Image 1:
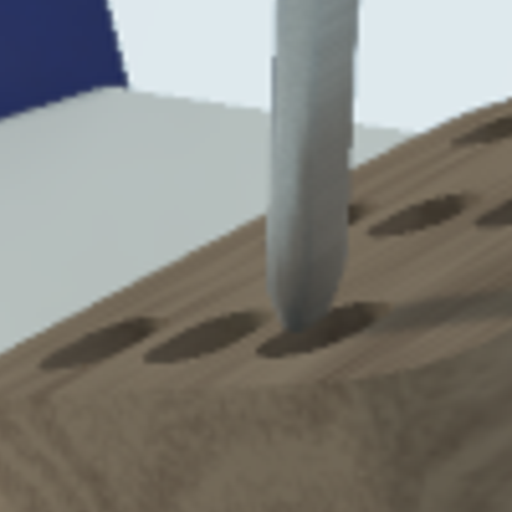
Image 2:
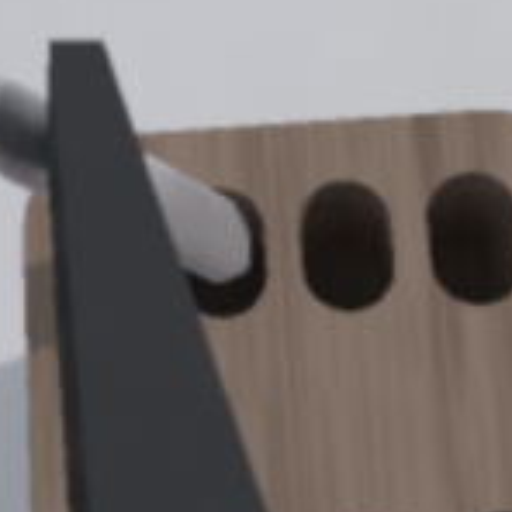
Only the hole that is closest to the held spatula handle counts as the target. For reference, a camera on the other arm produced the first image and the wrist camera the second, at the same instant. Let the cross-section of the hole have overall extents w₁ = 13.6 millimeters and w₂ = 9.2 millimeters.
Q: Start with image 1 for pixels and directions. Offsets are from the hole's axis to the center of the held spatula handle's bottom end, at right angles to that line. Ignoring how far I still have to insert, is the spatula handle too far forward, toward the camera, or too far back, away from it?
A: It's too far back.
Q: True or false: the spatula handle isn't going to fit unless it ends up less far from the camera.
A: True
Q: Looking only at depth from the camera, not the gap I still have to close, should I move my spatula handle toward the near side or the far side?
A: Toward the near side.
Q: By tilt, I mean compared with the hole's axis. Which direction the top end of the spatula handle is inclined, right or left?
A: It is inclined to the right.
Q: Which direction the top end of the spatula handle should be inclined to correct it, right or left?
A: It should be inclined to the left.
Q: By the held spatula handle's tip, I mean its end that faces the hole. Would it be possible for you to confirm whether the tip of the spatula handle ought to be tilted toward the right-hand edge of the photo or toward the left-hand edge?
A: It ought to be tilted toward the right-hand edge.
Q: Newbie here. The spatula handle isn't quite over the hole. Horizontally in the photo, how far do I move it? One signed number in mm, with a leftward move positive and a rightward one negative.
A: -1.4 mm
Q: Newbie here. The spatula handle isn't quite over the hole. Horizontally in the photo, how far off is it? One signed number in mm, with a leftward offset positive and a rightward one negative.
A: +1.4 mm
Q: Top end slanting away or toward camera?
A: toward
